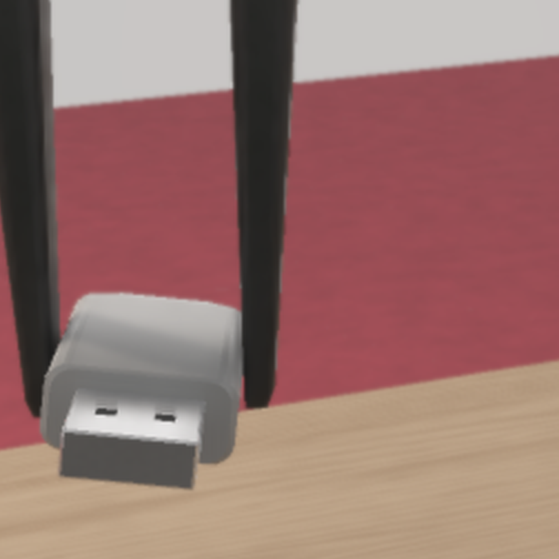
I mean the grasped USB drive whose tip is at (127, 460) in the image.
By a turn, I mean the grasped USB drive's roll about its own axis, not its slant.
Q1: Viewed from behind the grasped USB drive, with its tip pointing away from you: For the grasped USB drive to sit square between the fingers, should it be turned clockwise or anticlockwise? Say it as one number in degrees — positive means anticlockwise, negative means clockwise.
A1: -9

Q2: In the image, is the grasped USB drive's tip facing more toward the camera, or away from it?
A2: Toward

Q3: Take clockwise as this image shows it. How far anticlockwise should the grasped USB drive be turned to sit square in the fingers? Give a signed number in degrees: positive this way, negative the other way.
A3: 9
